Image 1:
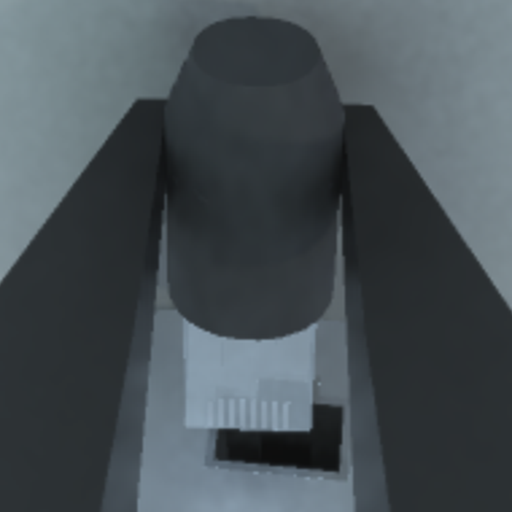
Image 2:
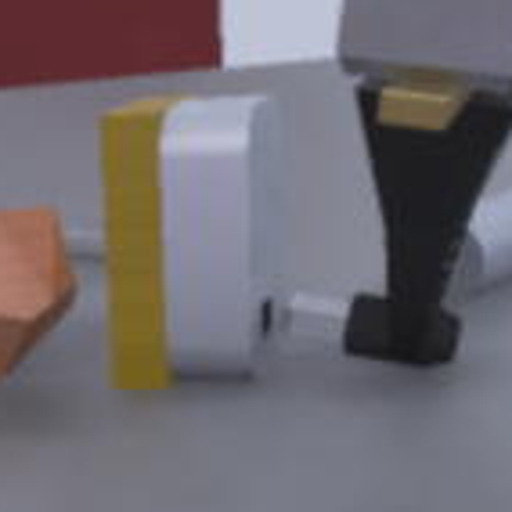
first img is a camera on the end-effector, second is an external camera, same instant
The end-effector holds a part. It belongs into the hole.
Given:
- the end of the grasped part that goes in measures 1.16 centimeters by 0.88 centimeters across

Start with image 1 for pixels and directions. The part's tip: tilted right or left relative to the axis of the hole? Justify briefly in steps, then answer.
Tip at [247, 402]
30 mm back along its center line: [253, 150]
If it were straight, that would be at [234, 191]
The difference has a component of 20.5 px right
At about 12.11 px/mm, that's 20.5 / 12.11 = 1.7 mm
Its rear end leans asin(1.7 / 30) = 3° that way, so its tip points left
So: left

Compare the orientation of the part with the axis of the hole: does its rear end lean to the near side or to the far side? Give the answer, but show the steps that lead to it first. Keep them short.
If it were straight, the part would be seen about 32° from end-on
It's seen about 41° from end-on
Its rear end leans 41 - 32 = 9° to the far side, so its tip points to the near side
So: far side

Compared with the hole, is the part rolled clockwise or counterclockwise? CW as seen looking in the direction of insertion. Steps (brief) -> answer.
Across its tip, its midline runs from [186, 400] to [309, 405]
Matched to the hole, that would run from [187, 395] to [309, 409]
So it's rolled about 6° counterclockwise
So: counterclockwise

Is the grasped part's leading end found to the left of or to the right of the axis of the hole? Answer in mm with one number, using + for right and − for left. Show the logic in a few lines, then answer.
Tip at [247, 402], hole at [279, 432]
Gap along the axis ≈ 4.6 mm
Pushed straight in, it lands at [249, 429]
Its miss has a component of 29.8 px left
Scale that way ≈ 10.39 px/mm
Offset = 29.8 / 10.39 = 2.9 mm
So: -2.9
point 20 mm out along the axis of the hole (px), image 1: [274, 304]
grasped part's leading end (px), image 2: [287, 313]
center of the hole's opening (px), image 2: [266, 316]
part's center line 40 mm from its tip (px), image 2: [456, 340]
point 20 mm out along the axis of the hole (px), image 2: [350, 315]
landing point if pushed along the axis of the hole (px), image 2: [268, 313]

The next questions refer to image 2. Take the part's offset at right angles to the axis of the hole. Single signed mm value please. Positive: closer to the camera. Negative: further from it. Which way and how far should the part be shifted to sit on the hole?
2.8

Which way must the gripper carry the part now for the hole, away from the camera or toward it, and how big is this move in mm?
Toward the camera, 2.8 mm.
